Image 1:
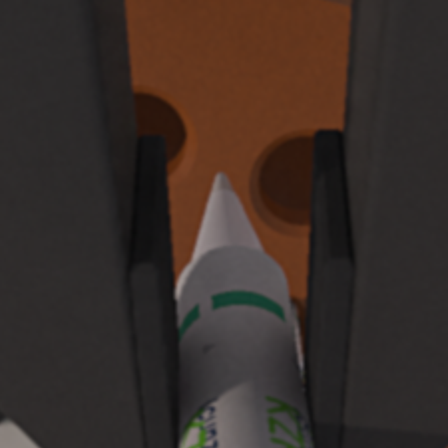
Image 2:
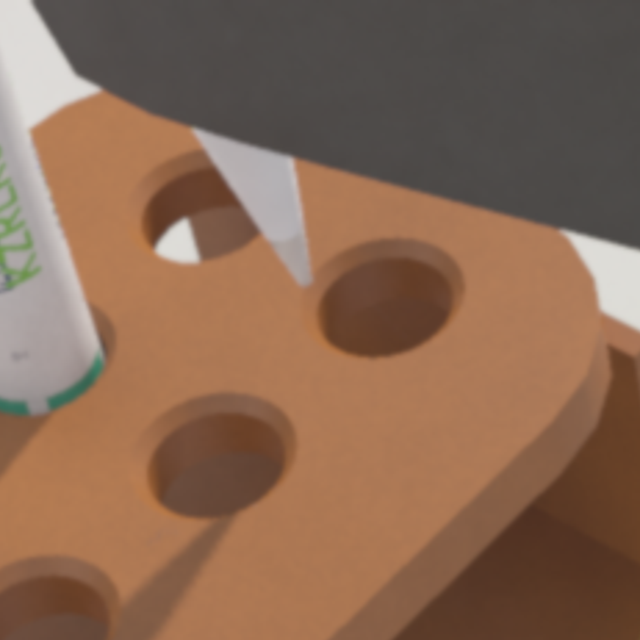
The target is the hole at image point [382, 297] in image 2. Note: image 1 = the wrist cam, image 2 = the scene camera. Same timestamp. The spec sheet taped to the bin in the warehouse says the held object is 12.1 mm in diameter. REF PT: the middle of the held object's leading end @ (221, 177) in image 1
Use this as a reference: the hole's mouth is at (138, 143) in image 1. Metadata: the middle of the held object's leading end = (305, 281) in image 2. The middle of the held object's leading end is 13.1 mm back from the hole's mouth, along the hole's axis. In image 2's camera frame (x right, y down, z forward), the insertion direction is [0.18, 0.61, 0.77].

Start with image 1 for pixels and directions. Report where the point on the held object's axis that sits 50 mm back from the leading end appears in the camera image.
(242, 417)
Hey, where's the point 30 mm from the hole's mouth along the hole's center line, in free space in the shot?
(125, 235)
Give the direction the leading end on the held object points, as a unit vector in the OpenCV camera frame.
[0.01, -0.65, 0.76]
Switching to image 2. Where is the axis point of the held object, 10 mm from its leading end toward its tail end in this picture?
(273, 202)
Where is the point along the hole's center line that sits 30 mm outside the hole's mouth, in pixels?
(323, 58)
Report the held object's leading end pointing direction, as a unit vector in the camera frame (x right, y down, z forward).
[0.27, 0.60, 0.75]
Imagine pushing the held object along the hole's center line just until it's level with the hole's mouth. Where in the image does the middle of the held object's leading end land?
(331, 380)
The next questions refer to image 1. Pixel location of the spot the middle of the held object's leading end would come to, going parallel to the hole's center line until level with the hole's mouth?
(220, 140)
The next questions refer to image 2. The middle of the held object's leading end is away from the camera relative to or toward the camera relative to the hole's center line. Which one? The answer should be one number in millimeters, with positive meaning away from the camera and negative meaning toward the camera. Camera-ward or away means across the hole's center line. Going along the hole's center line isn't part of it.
-9
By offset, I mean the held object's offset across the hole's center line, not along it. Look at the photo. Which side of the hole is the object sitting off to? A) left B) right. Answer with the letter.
A
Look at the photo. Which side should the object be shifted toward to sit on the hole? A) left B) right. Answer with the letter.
B
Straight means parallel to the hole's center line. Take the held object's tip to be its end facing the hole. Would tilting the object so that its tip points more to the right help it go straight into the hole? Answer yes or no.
no
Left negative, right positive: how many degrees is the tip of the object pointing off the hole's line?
5.2°
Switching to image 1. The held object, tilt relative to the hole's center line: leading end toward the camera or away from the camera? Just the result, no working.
toward
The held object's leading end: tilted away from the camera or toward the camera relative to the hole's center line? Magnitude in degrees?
toward, 4.7 degrees
